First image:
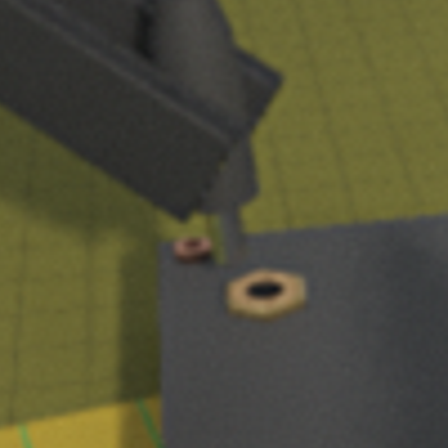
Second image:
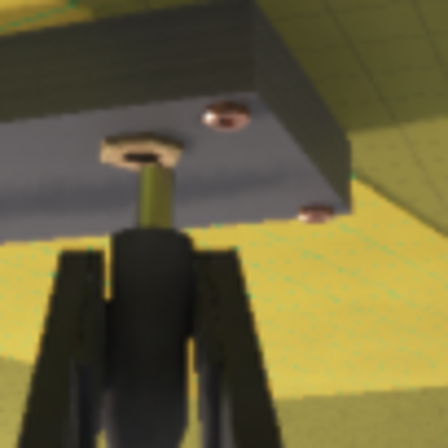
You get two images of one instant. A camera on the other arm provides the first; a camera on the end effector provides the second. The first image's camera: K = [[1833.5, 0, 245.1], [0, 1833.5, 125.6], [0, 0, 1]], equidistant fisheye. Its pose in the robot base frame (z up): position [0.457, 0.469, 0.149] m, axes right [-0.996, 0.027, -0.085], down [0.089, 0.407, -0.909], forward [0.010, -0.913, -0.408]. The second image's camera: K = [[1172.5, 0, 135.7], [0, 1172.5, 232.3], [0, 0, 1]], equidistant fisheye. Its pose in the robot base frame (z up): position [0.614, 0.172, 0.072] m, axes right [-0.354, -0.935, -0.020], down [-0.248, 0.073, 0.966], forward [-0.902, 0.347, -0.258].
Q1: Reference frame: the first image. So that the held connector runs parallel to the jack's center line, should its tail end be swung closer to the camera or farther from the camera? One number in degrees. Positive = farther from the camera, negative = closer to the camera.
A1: 0

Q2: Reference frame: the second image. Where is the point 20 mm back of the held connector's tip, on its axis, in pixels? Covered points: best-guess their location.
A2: x=149, y=302

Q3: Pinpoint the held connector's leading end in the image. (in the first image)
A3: x=231, y=260

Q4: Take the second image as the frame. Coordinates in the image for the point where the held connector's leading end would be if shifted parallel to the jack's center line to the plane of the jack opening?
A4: x=156, y=145

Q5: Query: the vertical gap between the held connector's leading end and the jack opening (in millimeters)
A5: 3.4

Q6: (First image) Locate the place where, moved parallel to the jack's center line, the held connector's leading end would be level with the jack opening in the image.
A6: x=233, y=279

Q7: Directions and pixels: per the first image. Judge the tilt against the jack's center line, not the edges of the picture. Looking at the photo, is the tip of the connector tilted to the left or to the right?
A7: To the right.

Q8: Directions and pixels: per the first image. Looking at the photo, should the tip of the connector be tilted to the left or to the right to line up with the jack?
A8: To the left.

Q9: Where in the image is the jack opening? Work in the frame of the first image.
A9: x=264, y=290

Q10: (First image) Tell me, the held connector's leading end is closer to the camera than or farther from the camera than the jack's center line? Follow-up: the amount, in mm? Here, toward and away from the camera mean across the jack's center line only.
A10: 4.1 mm farther

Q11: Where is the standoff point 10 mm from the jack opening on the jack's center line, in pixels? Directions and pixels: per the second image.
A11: x=140, y=222

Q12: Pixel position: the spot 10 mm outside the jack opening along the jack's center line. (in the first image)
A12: x=259, y=230

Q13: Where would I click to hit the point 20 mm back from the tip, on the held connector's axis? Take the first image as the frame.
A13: x=209, y=140

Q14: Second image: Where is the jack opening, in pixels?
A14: x=141, y=157

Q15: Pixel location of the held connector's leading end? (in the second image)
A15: x=156, y=167

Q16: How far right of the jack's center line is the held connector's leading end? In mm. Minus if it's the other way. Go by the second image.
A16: 2.2
